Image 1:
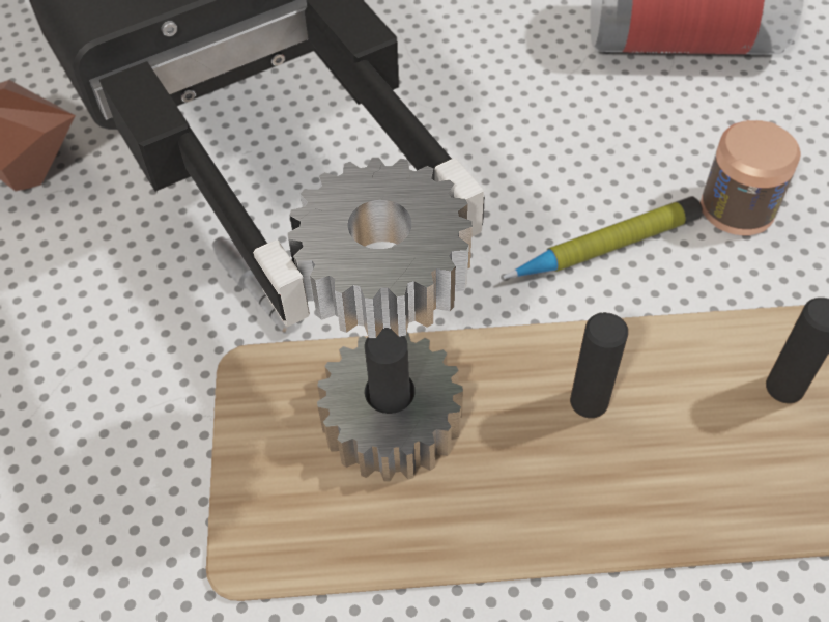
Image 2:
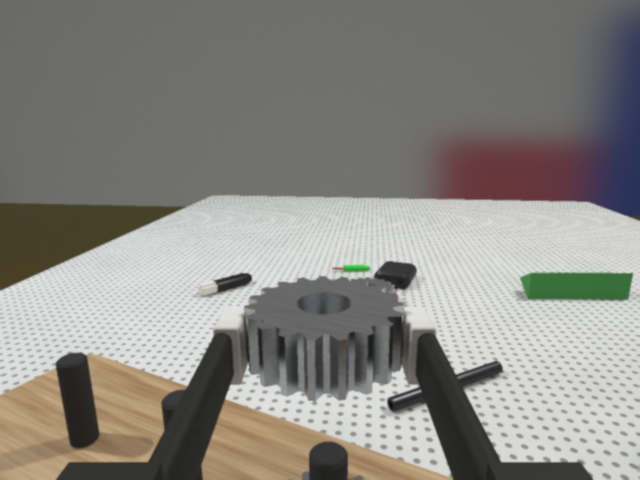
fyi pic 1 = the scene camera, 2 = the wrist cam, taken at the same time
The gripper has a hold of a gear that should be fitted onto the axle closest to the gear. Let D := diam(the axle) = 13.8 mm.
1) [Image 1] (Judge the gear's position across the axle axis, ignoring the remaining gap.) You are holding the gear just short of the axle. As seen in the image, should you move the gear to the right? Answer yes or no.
No

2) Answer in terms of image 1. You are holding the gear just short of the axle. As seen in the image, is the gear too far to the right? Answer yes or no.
Yes

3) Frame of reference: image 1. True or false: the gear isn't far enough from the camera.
False

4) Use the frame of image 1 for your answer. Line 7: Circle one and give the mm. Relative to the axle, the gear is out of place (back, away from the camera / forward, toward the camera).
Back, away from the camera, 1 mm

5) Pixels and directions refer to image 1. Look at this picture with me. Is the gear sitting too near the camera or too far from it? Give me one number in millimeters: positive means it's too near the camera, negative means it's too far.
-1 mm
